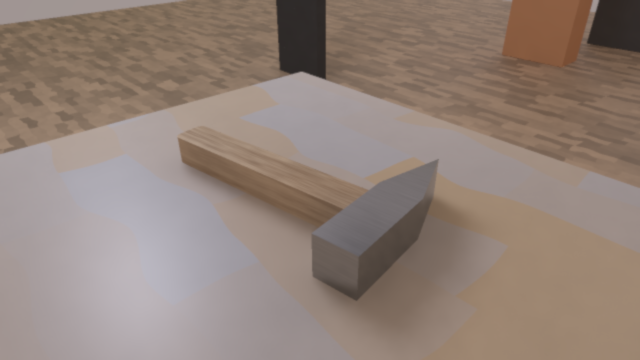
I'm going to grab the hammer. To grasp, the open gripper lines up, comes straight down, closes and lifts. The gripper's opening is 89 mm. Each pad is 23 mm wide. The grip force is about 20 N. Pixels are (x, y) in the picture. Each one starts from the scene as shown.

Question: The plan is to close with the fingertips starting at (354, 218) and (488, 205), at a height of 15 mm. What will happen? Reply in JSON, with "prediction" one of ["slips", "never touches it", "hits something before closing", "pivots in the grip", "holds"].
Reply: {"prediction": "hits something before closing"}

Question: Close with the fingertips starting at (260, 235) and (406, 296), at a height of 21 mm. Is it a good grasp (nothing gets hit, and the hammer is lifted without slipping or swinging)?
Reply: No
